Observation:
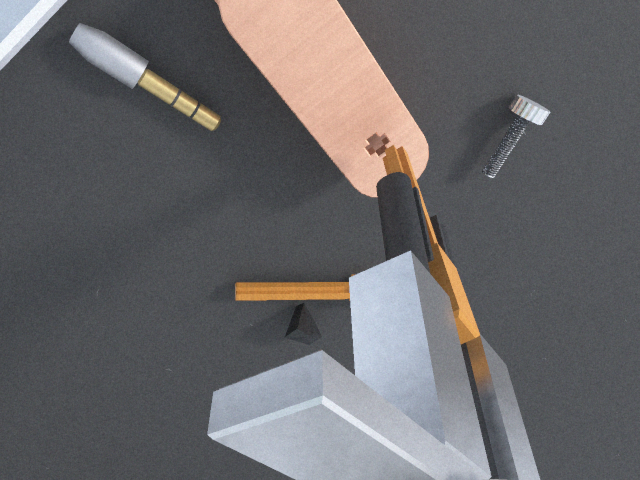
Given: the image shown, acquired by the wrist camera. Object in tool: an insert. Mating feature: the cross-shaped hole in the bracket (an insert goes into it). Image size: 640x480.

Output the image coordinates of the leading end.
[394, 155]

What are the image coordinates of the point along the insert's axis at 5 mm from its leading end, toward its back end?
[397, 163]

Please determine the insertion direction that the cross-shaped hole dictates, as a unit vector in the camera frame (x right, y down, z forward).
[-0.16, -0.56, 0.81]

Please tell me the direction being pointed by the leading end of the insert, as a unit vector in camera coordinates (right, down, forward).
[-0.04, -0.64, 0.77]

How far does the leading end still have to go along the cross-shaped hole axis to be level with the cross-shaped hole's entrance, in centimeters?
1.01 cm

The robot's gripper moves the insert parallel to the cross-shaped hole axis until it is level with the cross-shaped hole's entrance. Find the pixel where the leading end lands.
[386, 142]

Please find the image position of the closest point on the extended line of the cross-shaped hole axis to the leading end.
[385, 157]

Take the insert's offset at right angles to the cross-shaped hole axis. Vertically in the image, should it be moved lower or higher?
Lower

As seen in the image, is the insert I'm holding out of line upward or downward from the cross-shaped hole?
upward

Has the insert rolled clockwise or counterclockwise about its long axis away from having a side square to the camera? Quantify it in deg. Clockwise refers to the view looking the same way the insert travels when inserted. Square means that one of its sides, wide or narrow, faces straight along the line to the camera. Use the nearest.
counterclockwise, 16°

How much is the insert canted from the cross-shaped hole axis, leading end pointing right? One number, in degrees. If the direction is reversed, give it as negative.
7

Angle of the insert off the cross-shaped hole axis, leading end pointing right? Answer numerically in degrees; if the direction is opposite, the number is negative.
7

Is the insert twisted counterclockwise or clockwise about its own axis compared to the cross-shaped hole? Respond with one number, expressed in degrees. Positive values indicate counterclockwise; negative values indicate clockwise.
0

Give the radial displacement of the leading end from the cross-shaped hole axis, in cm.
0.33 cm
